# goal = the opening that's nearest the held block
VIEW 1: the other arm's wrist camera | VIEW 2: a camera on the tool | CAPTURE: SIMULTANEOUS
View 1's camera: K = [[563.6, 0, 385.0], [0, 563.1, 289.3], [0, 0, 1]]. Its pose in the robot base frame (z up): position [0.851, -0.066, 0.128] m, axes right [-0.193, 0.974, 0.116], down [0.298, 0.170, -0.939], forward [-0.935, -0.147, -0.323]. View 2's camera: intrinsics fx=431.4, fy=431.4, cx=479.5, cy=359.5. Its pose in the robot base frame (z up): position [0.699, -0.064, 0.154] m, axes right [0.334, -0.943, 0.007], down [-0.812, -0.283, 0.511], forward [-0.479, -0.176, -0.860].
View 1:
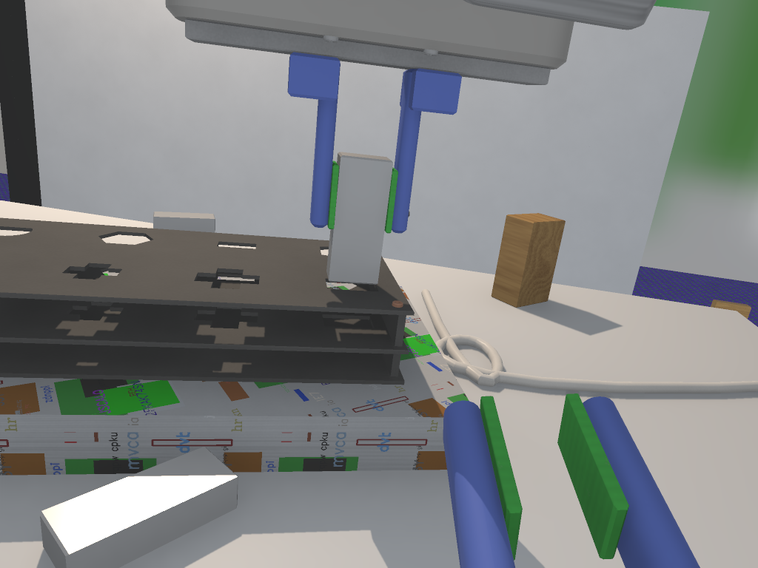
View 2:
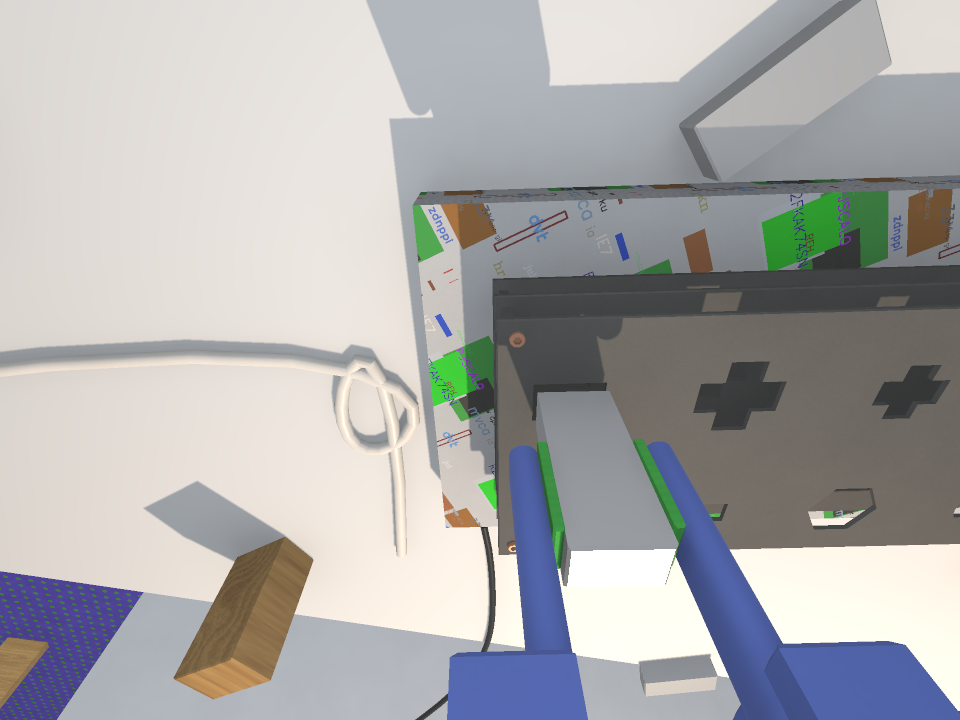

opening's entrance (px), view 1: [351, 284]
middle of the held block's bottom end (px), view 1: [351, 278]
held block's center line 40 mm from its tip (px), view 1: [362, 180]
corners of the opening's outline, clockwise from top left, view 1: [325, 278], [373, 281], [378, 291], [327, 288]
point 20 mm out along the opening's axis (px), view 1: [356, 237]
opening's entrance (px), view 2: [568, 402]
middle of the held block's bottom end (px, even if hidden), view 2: [571, 407]
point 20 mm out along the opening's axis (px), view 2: [583, 450]
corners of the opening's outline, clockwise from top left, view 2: [533, 384], [607, 382], [601, 418], [532, 420]
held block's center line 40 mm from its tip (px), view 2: [606, 526]
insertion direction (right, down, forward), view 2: [-0.01, -0.51, 0.86]
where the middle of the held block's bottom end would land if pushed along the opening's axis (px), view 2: [569, 402]
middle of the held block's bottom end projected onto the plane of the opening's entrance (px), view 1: [350, 284]
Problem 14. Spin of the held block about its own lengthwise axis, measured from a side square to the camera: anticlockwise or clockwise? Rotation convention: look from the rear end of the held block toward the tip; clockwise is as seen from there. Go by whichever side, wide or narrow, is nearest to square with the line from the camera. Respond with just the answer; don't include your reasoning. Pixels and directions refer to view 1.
anticlockwise
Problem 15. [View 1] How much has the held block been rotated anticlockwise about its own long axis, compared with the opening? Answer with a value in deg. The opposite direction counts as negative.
0
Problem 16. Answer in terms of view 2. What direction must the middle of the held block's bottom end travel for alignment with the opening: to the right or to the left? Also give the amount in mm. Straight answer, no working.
0 mm
